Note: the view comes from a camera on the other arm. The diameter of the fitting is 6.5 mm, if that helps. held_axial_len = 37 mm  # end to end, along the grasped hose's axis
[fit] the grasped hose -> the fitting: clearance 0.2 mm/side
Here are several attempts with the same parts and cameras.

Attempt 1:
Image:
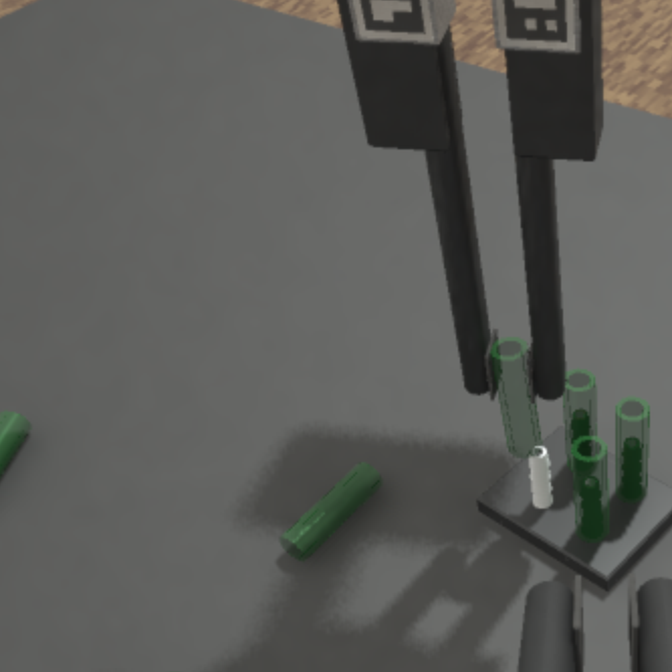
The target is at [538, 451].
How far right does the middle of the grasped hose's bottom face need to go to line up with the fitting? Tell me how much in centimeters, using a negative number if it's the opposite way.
0.37
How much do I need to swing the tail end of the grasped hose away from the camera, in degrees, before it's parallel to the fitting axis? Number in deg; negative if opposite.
-2
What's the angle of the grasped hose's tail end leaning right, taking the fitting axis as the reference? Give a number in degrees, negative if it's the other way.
-2

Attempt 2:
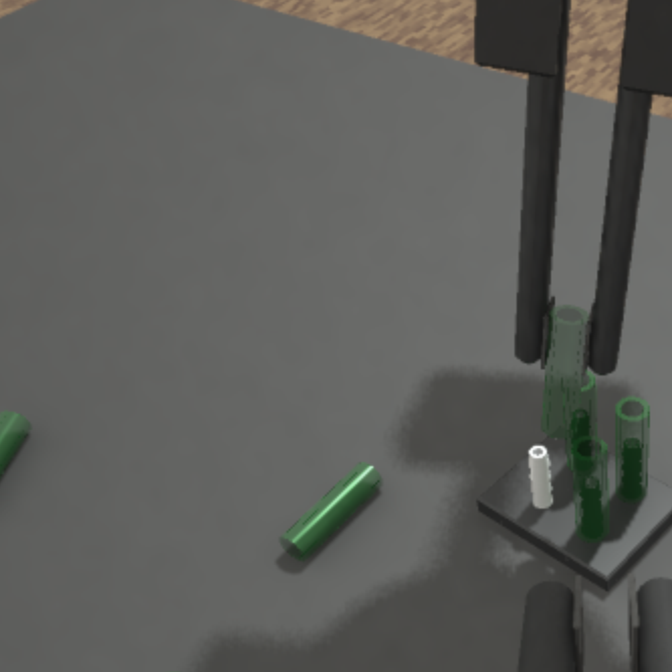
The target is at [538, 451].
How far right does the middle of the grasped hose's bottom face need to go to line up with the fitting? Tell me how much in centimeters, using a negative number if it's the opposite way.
-0.68
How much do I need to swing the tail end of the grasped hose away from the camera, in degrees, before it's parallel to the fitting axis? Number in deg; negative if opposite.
-8
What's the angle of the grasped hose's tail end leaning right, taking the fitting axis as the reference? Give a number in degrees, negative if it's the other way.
8

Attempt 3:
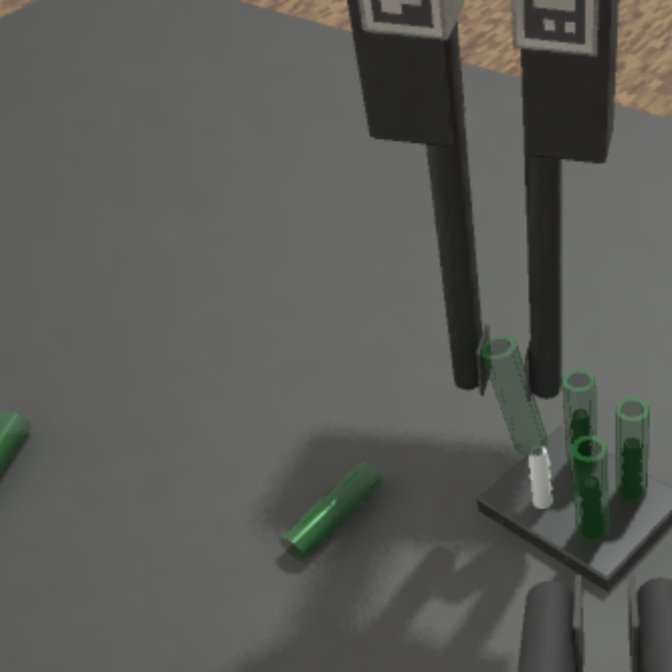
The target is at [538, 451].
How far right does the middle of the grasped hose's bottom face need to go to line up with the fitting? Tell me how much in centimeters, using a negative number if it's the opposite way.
0.17
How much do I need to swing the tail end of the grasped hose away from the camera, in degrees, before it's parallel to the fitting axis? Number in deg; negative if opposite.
-2
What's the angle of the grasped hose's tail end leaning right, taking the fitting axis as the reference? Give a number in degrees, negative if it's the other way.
-10

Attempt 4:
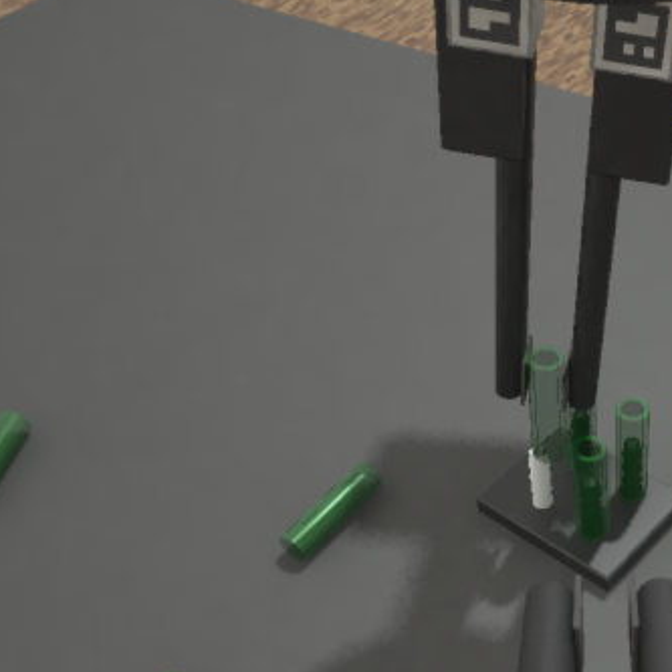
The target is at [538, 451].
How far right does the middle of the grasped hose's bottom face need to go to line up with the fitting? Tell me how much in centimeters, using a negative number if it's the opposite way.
-0.34
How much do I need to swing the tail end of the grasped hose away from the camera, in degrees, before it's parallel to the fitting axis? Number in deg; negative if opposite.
0
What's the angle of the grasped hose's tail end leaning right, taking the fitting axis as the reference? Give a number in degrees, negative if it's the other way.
2

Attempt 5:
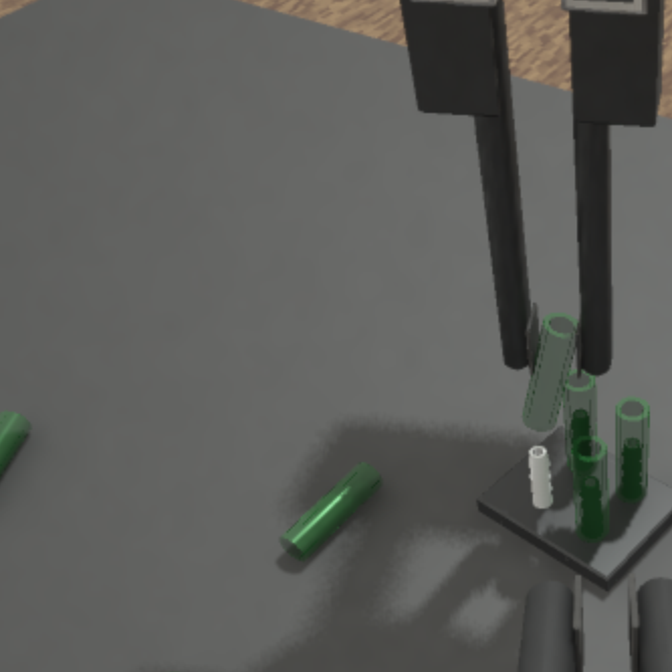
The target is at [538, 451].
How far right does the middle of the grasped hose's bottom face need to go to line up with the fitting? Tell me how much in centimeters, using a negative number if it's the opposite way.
-0.12
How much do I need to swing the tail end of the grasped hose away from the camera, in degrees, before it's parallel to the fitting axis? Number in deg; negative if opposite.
2
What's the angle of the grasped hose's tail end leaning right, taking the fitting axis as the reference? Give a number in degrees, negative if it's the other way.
13

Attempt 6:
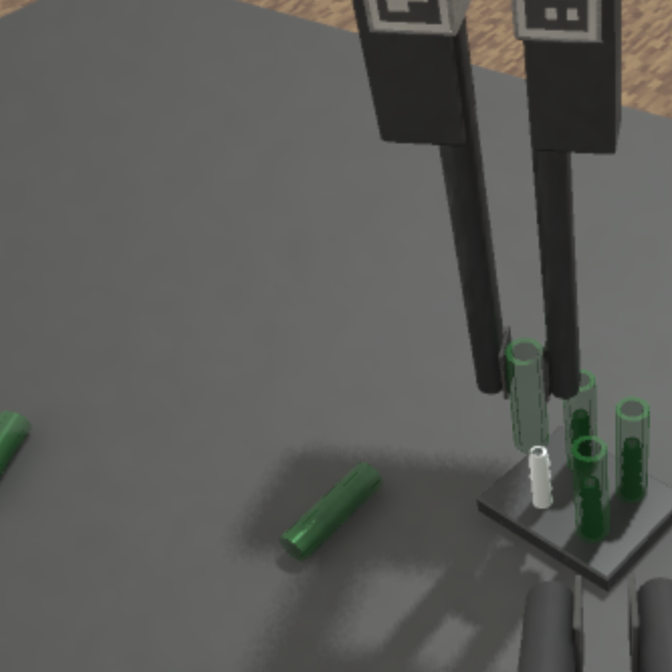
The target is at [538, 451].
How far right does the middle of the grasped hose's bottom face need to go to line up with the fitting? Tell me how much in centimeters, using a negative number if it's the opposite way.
0.16
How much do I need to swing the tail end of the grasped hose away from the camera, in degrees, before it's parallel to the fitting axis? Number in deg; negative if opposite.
5
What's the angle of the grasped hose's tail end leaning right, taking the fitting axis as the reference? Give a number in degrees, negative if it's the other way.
1

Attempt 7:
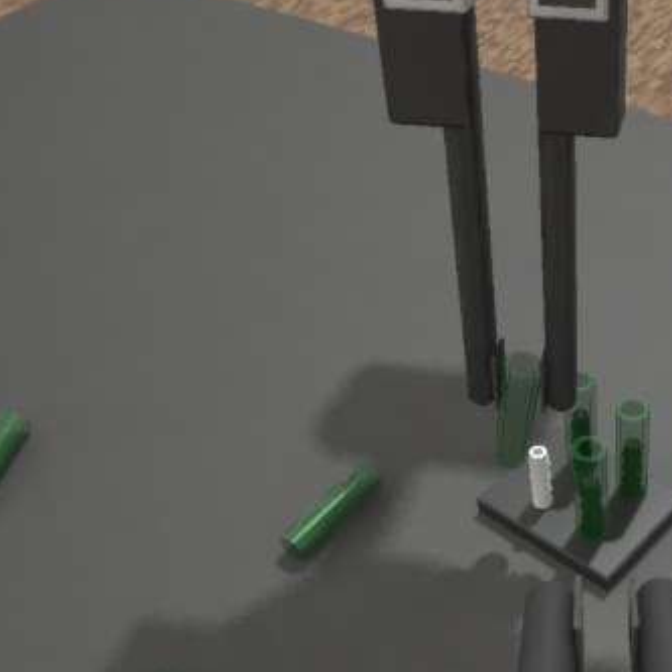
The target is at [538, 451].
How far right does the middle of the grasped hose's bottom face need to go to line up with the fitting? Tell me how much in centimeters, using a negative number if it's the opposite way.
0.81
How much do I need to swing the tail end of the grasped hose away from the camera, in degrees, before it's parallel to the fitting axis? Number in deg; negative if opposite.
3
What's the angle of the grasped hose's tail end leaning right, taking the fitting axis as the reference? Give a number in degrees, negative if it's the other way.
10

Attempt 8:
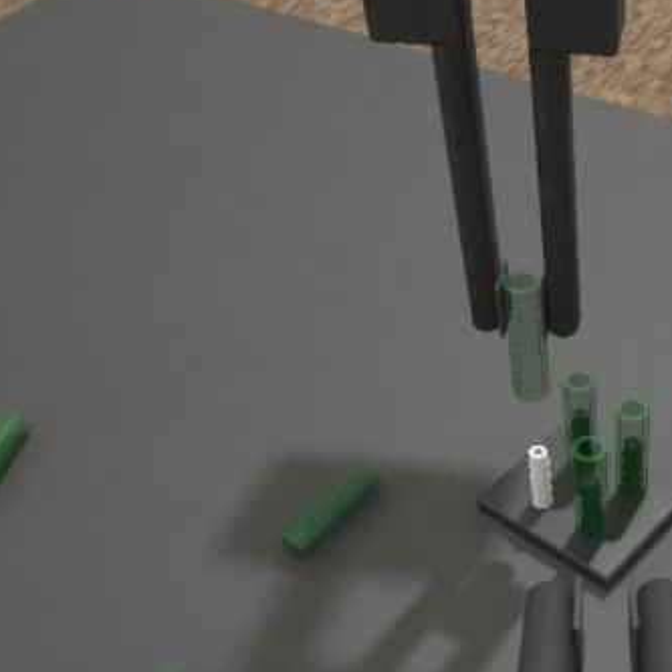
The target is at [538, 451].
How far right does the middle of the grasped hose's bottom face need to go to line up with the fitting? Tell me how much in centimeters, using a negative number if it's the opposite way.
0.00
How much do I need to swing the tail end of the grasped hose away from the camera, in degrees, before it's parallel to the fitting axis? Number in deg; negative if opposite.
0
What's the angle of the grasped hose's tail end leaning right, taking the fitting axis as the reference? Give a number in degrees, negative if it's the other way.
0
